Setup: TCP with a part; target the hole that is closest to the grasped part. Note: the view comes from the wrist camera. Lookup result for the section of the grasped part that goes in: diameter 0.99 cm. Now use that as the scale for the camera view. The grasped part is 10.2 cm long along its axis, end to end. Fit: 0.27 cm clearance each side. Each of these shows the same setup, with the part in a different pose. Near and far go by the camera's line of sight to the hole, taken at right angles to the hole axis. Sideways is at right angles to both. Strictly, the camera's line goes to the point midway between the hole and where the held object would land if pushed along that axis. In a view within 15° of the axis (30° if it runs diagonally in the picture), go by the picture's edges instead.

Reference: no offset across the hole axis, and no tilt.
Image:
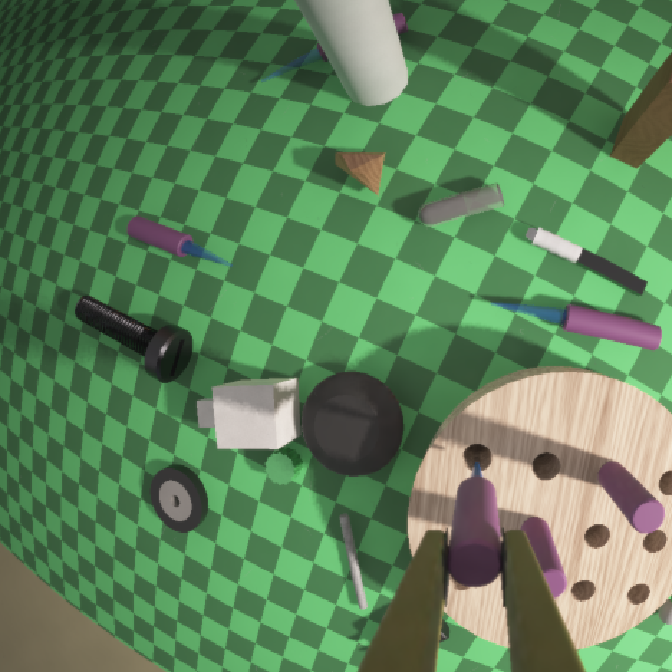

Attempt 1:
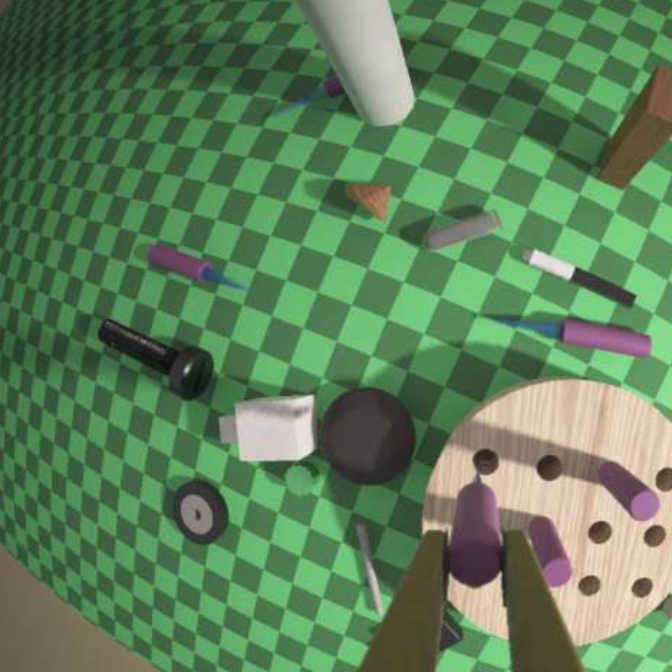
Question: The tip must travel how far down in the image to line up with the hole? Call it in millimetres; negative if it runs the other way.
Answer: 0.8

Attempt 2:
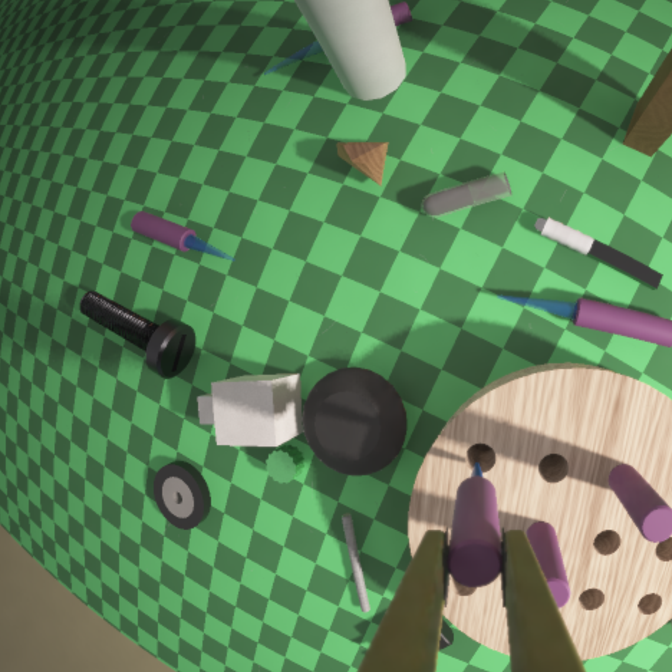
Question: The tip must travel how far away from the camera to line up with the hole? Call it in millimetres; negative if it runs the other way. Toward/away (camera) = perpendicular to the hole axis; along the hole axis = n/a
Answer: -3.1

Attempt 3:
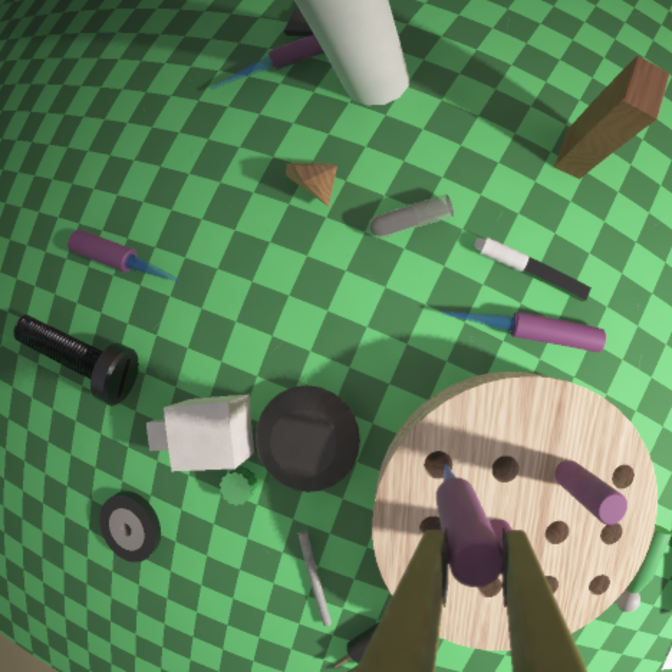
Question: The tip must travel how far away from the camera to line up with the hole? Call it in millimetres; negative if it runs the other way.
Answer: 2.7

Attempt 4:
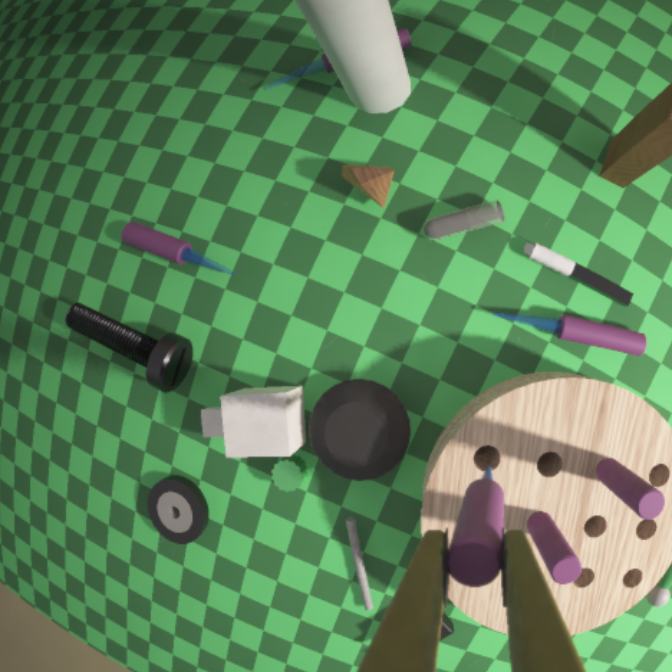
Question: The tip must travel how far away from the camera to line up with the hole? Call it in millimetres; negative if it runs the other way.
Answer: 3.8

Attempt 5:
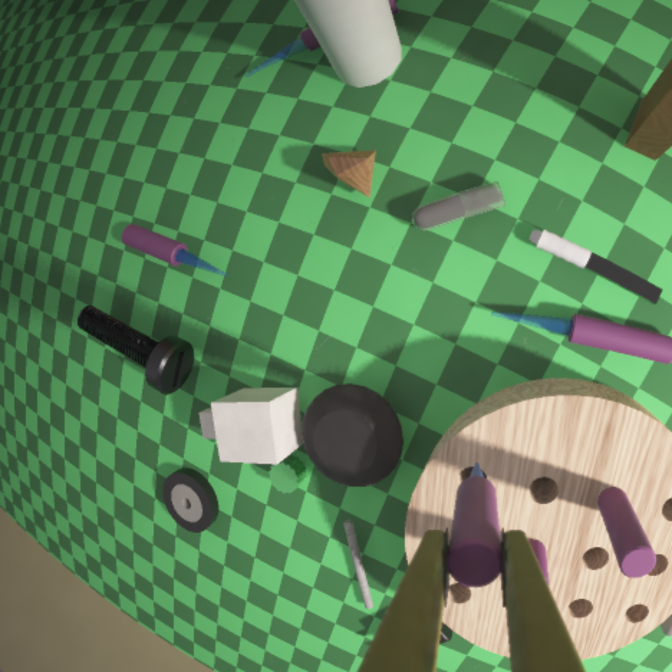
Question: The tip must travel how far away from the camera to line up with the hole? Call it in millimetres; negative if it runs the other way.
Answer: 10.2

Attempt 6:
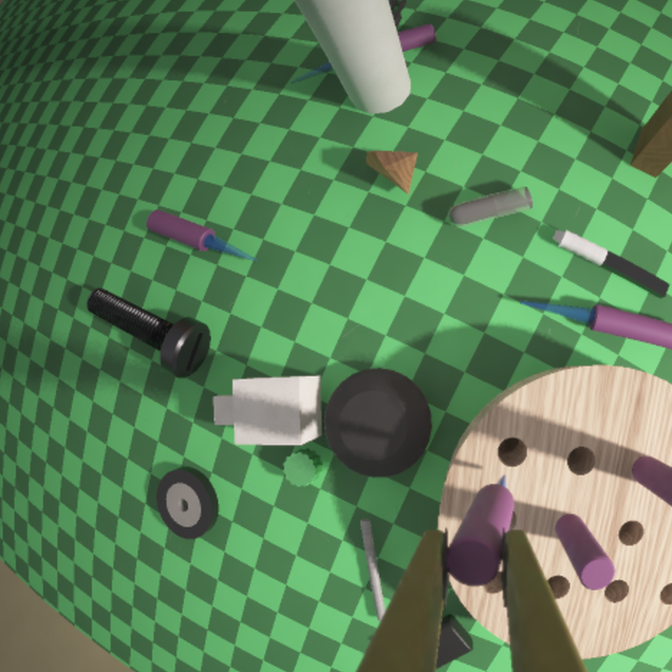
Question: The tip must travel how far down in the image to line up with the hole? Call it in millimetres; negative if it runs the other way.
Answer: -10.9

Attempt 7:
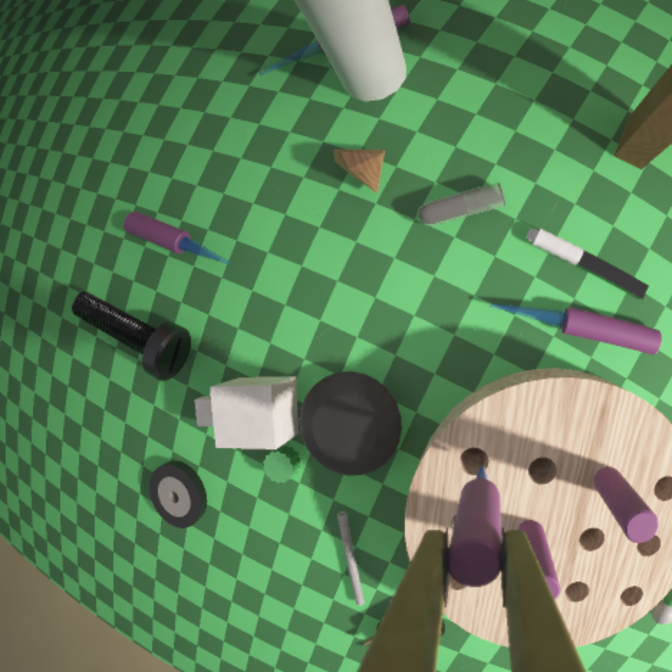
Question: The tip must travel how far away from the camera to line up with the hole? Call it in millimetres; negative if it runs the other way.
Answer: 0.9
